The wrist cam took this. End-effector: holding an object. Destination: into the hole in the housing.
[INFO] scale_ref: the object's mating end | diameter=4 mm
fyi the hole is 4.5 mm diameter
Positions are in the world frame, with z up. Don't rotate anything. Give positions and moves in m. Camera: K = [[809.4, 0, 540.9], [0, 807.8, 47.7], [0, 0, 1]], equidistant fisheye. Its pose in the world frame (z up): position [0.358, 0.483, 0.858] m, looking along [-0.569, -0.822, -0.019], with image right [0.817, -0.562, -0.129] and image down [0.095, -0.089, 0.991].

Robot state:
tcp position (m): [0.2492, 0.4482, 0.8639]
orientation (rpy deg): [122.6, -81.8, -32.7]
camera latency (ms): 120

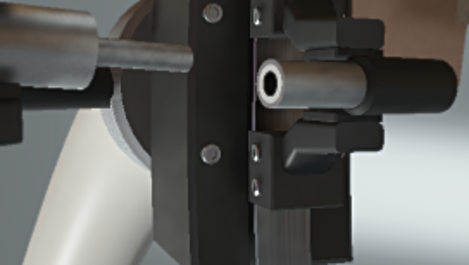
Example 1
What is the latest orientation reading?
[122.6, -81.8, -32.7]
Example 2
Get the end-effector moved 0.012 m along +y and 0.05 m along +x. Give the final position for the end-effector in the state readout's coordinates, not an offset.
[0.2992, 0.4602, 0.8639]
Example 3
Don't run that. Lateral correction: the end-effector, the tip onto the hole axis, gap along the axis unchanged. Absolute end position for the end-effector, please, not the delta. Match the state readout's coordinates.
[0.2444, 0.4480, 0.8679]
